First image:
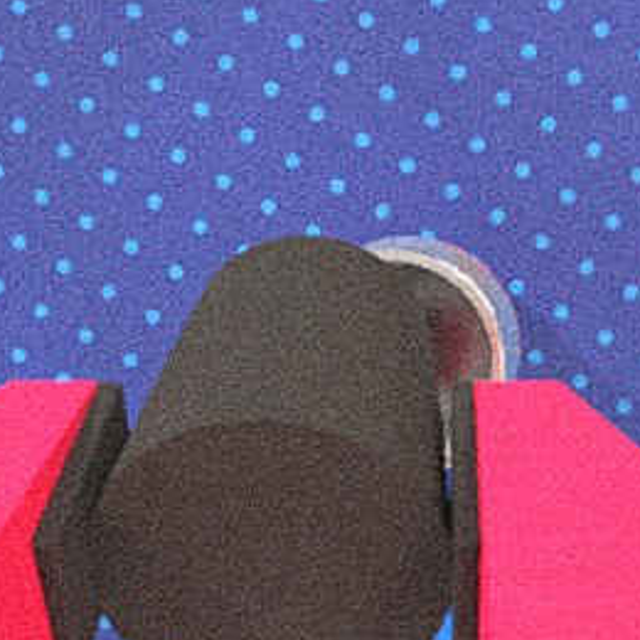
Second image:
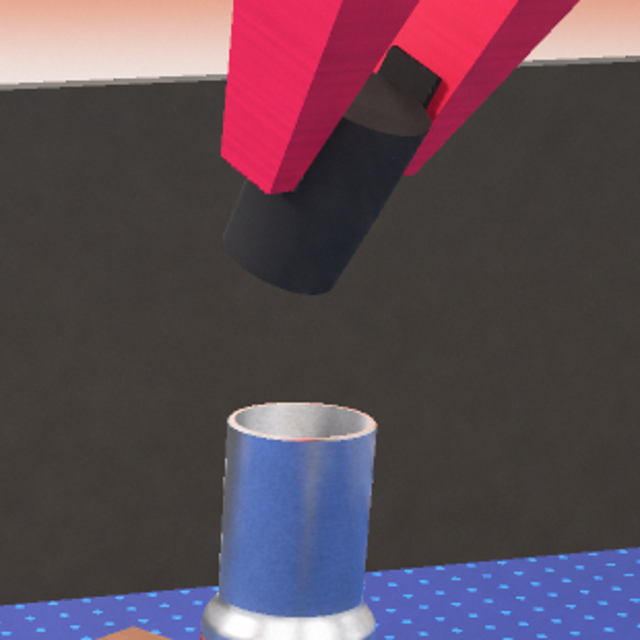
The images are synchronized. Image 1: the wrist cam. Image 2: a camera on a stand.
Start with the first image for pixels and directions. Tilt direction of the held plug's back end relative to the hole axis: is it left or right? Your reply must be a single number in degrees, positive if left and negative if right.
-2

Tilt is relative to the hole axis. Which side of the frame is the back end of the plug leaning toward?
Right

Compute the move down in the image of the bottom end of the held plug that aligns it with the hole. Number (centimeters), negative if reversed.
0.42

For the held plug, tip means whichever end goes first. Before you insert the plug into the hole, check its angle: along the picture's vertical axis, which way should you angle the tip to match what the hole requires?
Down

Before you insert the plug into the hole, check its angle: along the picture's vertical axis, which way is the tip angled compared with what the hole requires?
Up

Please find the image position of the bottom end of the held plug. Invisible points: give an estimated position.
[311, 345]

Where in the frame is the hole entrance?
[387, 368]

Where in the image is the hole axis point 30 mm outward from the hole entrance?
[363, 389]

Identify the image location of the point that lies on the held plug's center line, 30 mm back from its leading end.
[278, 538]

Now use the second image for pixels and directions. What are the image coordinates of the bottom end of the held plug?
[278, 259]

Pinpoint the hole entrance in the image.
[301, 420]

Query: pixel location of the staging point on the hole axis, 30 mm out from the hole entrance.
[312, 264]

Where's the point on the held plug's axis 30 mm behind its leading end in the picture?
[350, 117]

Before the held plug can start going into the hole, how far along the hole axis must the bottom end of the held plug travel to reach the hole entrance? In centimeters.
3.10 cm

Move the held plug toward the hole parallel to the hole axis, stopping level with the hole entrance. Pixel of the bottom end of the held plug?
[268, 420]

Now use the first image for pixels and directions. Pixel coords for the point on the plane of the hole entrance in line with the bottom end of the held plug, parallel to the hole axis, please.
[347, 332]

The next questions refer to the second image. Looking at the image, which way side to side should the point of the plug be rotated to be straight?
Right

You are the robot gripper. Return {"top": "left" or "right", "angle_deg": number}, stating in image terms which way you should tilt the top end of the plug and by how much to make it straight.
{"top": "left", "angle_deg": 22}
